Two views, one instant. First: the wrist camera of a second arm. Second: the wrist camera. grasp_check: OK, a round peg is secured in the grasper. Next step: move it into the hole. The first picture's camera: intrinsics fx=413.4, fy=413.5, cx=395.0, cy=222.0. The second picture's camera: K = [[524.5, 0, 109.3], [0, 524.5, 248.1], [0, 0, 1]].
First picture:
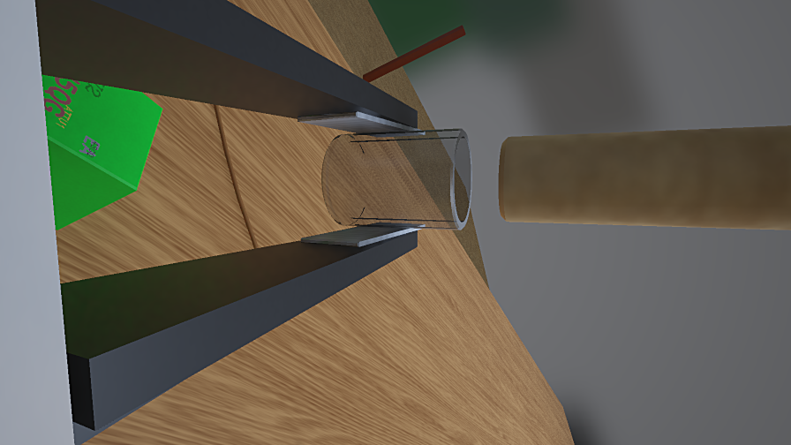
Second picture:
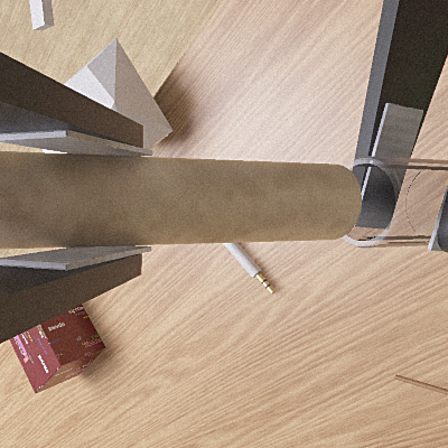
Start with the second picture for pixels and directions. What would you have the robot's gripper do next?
It's lined up and straight, so push it straight in.
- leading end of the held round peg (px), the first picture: (502, 179)
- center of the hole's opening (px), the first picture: (463, 179)
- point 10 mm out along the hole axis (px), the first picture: (512, 179)
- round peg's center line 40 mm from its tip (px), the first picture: (745, 178)
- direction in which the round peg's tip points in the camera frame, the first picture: [-0.94, -0.03, 0.35]
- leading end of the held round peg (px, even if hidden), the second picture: (334, 202)
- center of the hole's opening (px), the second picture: (361, 202)
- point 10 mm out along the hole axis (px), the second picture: (328, 202)
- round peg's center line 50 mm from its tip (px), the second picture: (132, 201)
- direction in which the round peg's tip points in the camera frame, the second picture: [0.93, -0.03, 0.36]
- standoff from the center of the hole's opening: 8.0 mm
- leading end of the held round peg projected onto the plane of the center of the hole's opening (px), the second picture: (361, 202)
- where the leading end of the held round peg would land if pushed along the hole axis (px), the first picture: (463, 179)
